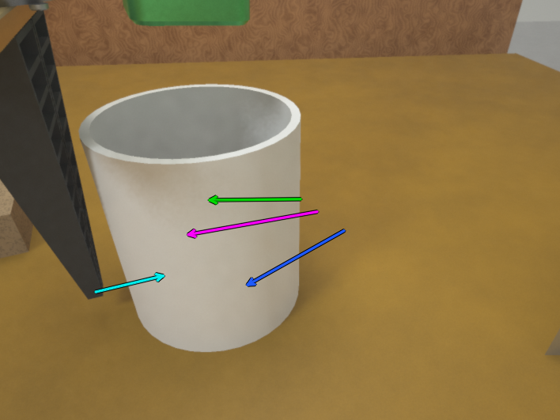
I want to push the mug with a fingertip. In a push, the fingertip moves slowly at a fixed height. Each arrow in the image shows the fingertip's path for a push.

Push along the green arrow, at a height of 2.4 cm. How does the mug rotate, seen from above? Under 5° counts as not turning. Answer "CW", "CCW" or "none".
CCW

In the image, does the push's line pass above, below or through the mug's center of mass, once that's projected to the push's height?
Above it

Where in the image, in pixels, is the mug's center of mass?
(212, 218)

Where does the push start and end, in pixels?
From (300, 199) to (209, 200)
